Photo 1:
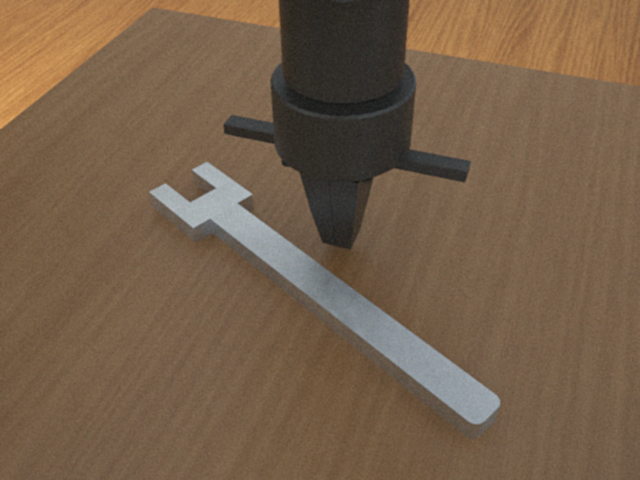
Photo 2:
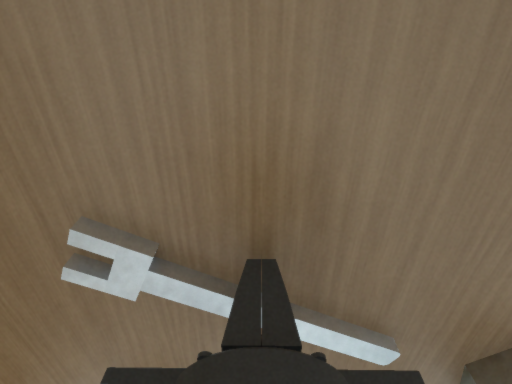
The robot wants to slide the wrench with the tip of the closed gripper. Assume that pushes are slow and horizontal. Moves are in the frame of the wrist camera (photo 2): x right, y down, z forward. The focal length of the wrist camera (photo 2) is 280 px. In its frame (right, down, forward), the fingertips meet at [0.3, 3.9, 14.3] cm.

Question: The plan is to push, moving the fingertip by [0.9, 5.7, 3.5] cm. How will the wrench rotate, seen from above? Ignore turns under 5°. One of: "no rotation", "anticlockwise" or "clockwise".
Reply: clockwise

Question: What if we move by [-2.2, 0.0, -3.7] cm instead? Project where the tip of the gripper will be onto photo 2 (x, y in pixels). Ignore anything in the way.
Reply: [204, 295]

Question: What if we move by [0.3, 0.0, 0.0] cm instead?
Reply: [268, 268]

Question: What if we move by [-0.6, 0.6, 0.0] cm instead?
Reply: [249, 280]

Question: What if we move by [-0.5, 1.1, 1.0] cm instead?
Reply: [251, 282]
